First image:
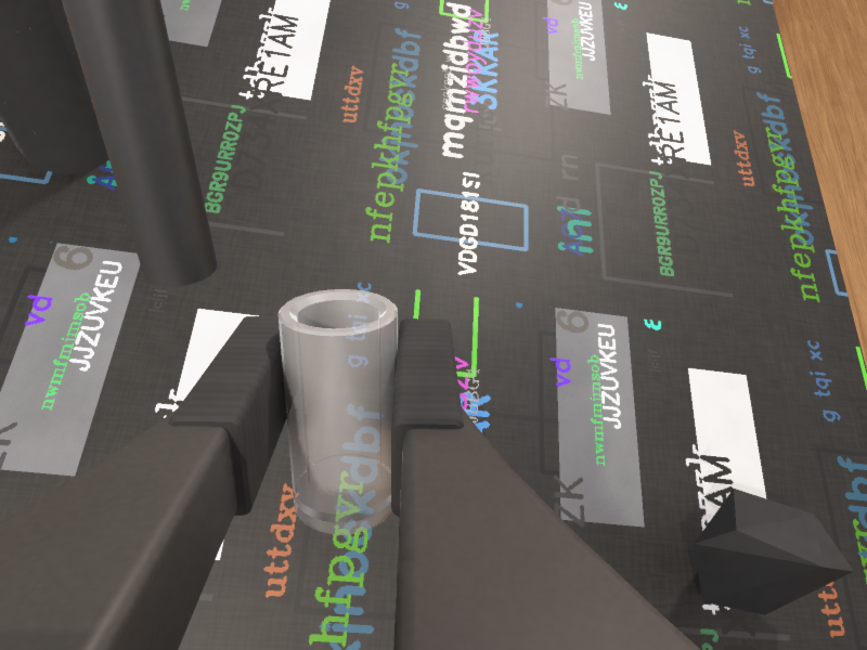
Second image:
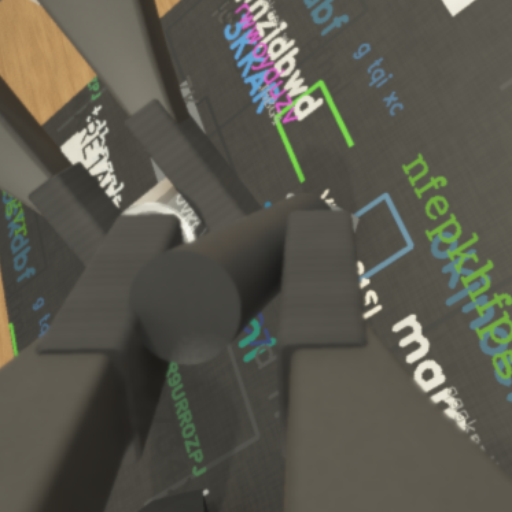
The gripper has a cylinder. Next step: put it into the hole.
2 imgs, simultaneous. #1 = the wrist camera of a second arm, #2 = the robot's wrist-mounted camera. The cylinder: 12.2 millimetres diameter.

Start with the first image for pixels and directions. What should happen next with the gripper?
Swing the cylinder's tail end 4 degrees to the right and 9 degrees further from the camera, pivoting on its leading end. Shift the cylinder 24 mm to the right and 22 mm nearer to the camera. Then slide it straight in.
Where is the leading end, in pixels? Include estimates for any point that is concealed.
(181, 269)
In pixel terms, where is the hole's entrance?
(338, 308)
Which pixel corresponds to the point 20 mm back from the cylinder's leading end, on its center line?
(152, 157)
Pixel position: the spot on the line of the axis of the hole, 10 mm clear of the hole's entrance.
(336, 247)
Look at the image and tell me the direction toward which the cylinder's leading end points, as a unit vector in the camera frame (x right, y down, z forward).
[0.00, 0.83, 0.56]
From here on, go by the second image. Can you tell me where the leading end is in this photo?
(305, 222)
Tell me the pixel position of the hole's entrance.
(153, 245)
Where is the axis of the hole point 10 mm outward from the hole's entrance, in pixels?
(139, 260)
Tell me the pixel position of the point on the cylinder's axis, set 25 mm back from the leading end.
(280, 240)
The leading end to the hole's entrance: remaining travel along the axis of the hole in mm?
1 mm
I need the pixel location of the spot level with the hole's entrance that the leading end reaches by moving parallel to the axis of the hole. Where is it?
(305, 221)
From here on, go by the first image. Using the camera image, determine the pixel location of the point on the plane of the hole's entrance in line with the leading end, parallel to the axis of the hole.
(182, 276)
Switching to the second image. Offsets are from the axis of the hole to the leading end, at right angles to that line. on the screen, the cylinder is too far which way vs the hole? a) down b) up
b
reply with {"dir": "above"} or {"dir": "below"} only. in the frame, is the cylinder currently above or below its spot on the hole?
{"dir": "above"}
